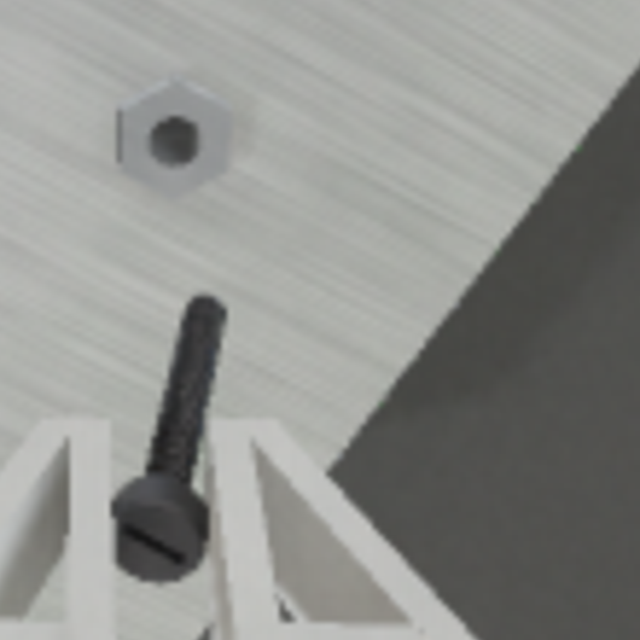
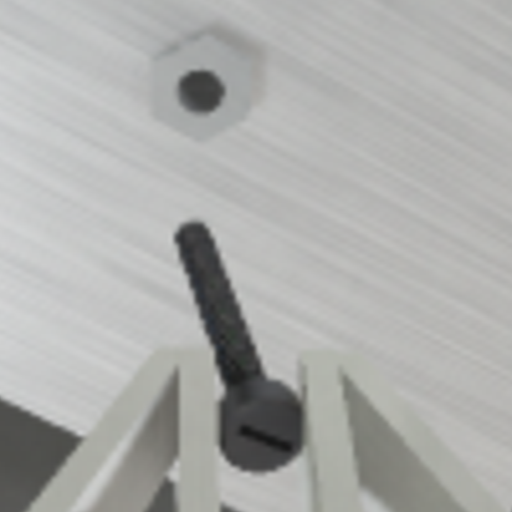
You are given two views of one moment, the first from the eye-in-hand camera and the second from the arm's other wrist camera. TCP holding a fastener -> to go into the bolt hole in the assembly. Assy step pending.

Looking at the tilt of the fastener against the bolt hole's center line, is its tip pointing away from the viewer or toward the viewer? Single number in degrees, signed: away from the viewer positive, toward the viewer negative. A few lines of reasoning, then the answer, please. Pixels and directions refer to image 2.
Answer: If it were straight, the fastener would be seen about 28° from end-on
It's seen about 29° from end-on
Its rear end leans 29 - 28 = 1° away from the viewer, so its tip points toward the viewer
=> -1
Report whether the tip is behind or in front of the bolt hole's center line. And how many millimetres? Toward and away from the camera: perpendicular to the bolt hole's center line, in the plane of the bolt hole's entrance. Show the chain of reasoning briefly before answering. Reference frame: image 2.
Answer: Image 2: tip at [192, 236], bolt hole at [200, 92]
Image 1: tip at [205, 311], bolt hole at [174, 142]
Let g be the gap along the axis, d the offset away from image 2's camera, and s the offset to the right in image 2
s ≈ -0.7 mm
In image 2 it looks 11.2 mm out along the axis: 0.38 g + 0.93 d + 0.01 s = 11.2
In image 1 it looks 11.7 mm out along the axis: 0.39 g - 0.92 d - 0.1 s = 11.7
Solving: g = 29.7 mm, d = -0.1 mm
=> 0.1 mm in front
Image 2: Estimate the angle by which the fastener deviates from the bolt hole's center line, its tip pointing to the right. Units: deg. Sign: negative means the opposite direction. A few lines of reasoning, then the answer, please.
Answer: Tip at [192, 236]
20 mm back along its center line: [242, 375]
If it were straight, that would be at [192, 376]
The difference has a component of 50.1 px to the right
At about 15.23 px/mm, that's 50.1 / 15.23 = 3.3 mm
Its rear end leans asin(3.3 / 20) = 9° that way, so its tip points to the left
=> -9
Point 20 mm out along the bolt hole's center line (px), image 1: [187, 247]
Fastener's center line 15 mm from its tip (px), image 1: [180, 426]
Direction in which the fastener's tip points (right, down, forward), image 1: [0.18, -0.46, 0.87]
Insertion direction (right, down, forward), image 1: [0.01, -0.47, 0.88]
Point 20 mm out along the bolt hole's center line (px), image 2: [201, 182]
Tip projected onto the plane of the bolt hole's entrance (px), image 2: [192, 91]
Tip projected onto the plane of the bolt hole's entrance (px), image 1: [183, 142]
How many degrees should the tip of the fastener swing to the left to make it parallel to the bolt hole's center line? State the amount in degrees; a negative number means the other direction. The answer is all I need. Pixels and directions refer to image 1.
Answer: 9
